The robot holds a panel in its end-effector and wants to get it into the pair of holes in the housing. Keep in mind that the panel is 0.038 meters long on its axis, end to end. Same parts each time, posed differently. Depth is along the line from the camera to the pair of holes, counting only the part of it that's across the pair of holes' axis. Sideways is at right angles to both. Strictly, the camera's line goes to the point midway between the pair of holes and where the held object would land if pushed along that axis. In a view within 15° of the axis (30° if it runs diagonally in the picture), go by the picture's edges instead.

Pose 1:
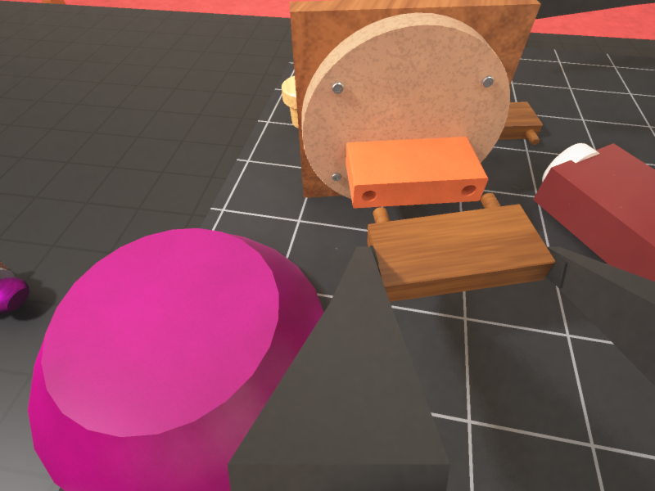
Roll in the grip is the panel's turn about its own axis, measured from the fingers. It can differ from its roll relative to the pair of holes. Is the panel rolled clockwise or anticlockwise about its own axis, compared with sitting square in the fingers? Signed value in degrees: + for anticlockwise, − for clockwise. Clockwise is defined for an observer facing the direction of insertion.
3
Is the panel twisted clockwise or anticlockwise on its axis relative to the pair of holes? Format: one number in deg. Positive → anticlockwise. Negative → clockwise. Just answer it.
3
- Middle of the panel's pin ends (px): (433, 203)
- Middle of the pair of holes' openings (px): (419, 193)
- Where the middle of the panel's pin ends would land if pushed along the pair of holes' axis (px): (425, 181)

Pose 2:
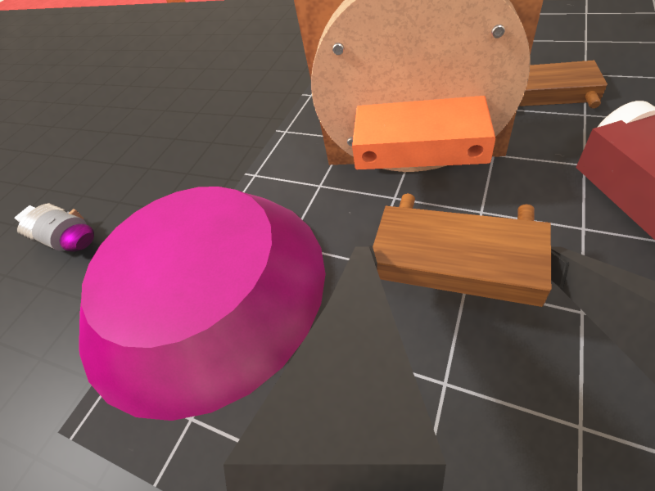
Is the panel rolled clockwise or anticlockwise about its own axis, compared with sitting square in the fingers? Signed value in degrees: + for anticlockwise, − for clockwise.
12
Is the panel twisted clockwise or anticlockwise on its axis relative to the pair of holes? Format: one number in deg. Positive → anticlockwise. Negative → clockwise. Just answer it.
2
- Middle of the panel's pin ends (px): (464, 202)
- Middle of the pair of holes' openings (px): (421, 154)
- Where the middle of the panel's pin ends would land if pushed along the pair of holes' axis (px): (459, 164)

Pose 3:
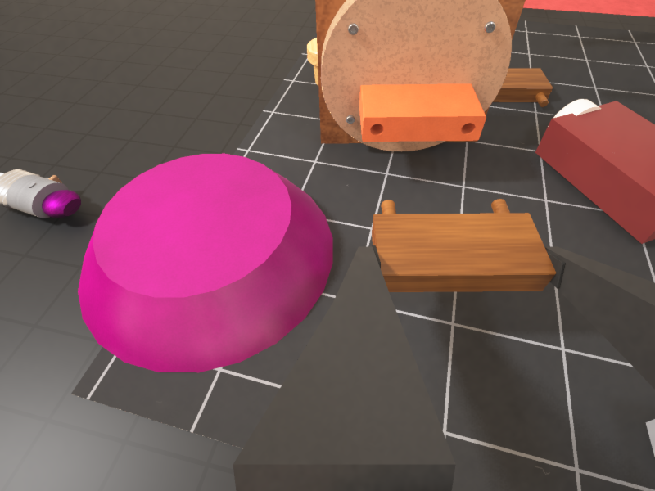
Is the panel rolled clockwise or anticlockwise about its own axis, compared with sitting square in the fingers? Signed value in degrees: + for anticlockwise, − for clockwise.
1
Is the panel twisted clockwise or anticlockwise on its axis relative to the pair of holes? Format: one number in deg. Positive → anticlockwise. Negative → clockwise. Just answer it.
0
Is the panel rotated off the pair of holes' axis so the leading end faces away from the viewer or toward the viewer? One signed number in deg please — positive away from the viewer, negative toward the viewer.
0
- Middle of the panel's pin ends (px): (442, 203)
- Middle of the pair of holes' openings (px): (422, 129)
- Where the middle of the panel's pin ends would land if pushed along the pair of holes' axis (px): (423, 129)

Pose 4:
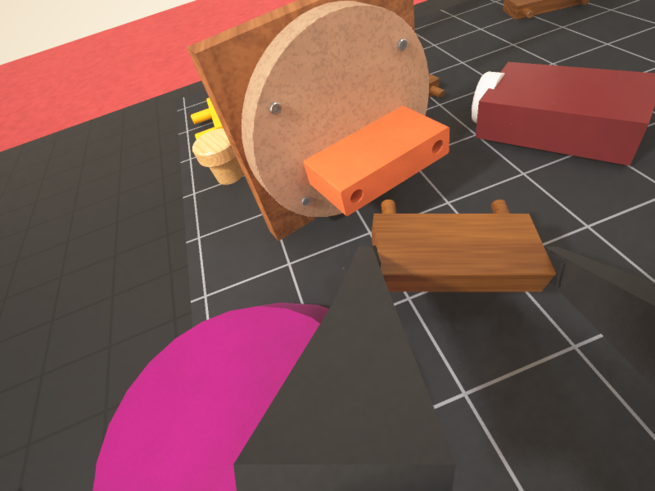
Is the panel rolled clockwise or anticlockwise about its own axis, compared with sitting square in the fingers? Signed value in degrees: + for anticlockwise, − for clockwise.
0
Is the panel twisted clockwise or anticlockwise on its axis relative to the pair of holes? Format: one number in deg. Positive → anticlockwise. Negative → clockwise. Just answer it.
-10
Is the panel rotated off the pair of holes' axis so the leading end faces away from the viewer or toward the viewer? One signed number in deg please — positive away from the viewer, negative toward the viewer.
20
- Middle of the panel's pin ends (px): (442, 203)
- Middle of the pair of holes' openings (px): (398, 170)
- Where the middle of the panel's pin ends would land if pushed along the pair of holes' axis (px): (406, 179)

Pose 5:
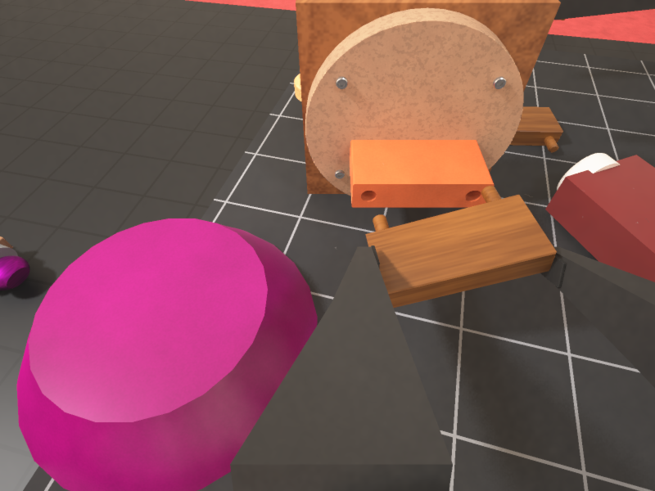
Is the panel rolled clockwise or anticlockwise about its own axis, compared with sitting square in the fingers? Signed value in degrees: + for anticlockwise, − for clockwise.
14
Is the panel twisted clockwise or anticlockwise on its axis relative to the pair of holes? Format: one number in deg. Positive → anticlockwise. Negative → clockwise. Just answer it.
14
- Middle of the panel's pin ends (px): (432, 204)
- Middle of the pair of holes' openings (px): (420, 196)
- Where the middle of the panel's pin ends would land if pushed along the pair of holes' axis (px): (429, 190)

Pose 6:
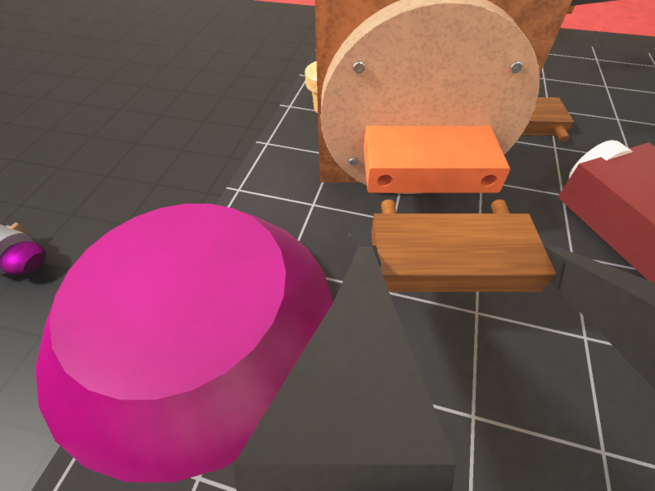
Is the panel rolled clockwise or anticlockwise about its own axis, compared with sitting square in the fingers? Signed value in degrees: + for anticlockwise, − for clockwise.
0
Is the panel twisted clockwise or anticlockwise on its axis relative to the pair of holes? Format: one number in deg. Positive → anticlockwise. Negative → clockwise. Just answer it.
0
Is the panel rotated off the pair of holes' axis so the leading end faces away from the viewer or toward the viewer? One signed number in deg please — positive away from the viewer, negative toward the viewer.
0
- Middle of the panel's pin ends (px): (442, 203)
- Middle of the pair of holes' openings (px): (436, 180)
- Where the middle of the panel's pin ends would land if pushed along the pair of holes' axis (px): (436, 180)
